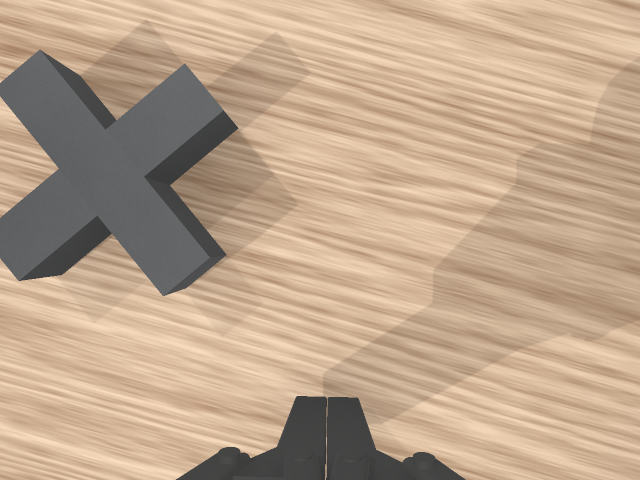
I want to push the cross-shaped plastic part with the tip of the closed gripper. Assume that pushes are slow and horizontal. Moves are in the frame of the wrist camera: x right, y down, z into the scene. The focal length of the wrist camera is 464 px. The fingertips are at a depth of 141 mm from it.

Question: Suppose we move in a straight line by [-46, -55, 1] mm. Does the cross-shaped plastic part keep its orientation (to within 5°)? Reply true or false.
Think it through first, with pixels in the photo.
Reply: The push goes from [326, 423] to [174, 240].
In the photo, it goes mostly up.
The center of mass is at [118, 177]. Projected to the push's height, it's at [123, 178].
The push's line passes through the center of mass.
Pushing up, through the center of mass, slides it with almost no turn.
Answer: true

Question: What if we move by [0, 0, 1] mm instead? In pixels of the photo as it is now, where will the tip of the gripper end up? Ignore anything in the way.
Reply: [326, 421]

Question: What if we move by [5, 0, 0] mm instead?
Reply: [343, 423]
